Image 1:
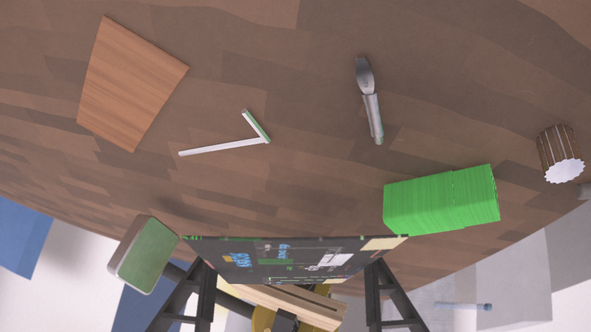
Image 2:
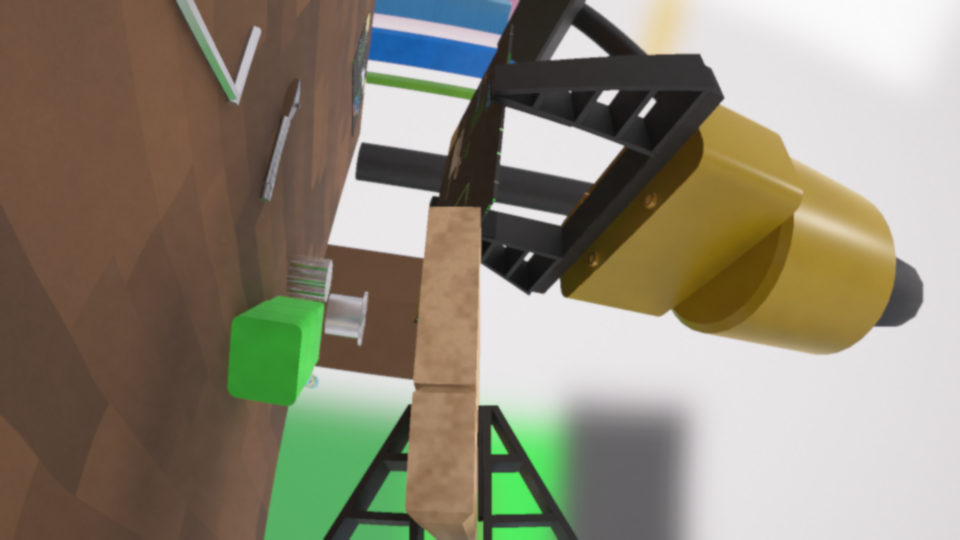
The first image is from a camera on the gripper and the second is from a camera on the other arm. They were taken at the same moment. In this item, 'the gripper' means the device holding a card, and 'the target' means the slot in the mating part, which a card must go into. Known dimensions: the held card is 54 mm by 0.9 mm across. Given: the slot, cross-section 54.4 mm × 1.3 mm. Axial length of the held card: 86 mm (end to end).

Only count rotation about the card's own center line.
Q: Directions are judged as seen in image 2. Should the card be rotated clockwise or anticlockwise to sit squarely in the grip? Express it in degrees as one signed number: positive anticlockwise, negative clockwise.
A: 2
